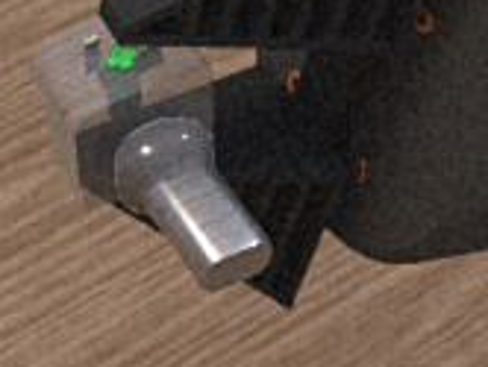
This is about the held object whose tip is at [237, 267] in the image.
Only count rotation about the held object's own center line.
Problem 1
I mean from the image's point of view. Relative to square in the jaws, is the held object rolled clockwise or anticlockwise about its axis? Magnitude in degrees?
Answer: anticlockwise, 17°

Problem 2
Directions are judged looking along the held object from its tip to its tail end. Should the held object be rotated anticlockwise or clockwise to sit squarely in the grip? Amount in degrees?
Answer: clockwise, 17°

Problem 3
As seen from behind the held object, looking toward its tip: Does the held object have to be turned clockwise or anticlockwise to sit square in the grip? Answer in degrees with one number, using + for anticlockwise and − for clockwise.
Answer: 17
